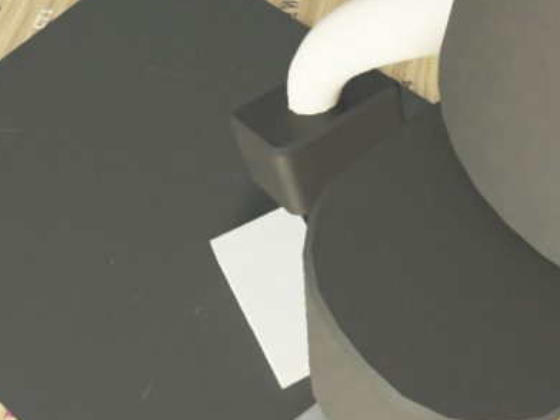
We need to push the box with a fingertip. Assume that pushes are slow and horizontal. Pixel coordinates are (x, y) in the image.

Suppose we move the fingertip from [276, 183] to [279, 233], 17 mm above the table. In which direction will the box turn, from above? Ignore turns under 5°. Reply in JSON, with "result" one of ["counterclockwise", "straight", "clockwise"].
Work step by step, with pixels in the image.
In the image, it goes mostly down.
The center of mass is at [287, 293].
The push's line passes through the center of mass.
Pushing down, through the center of mass, slides it with almost no turn.
Answer: {"result": "straight"}
